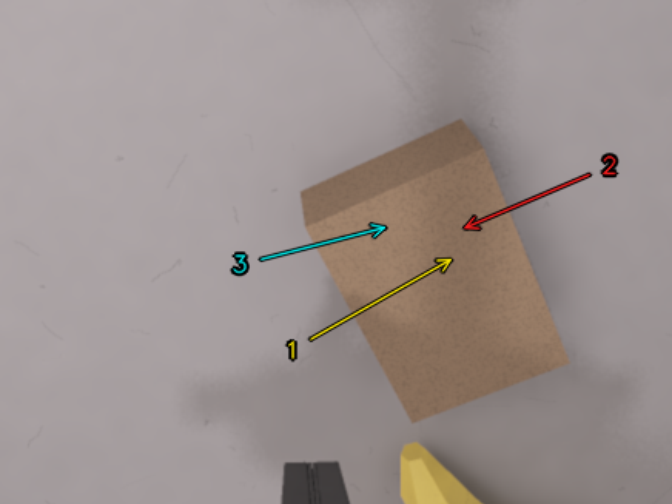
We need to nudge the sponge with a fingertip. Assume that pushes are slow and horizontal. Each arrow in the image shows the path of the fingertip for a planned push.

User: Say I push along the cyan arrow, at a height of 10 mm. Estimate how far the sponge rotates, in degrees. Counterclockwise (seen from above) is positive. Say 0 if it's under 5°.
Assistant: -23
